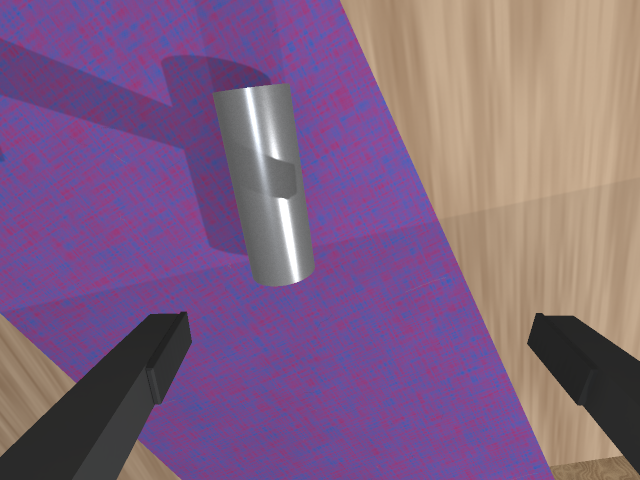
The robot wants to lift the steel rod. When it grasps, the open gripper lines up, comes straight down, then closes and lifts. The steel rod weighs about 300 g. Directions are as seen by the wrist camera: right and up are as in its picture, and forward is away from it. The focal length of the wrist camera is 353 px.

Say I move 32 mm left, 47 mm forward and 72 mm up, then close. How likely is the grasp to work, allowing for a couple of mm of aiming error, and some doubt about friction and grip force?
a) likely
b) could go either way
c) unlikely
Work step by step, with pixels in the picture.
Open fingertips: [149, 97] and [366, 99]
Their height above the table: 7 mm
Way in: clear.
The fingers overlap it by 19 mm from their tips.
Width at the pads: 26 mm
Once gripped, the pads press on it head-on.
Weight: about 300 g
Center of mass: [269, 188], 33 mm horizontally from the middle of where it's gripped
The pads can hold that.
Answer: a

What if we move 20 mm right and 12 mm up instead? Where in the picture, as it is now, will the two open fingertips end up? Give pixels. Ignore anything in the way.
[274, 275] and [614, 277]

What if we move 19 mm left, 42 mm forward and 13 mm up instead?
[179, 260] and [404, 261]

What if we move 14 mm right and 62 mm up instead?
[249, 57] and [589, 60]

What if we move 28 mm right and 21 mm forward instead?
[314, 308] and [584, 310]

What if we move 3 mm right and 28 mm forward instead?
[232, 304] and [485, 305]

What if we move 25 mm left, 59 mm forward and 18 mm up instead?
[182, 244] and [380, 245]
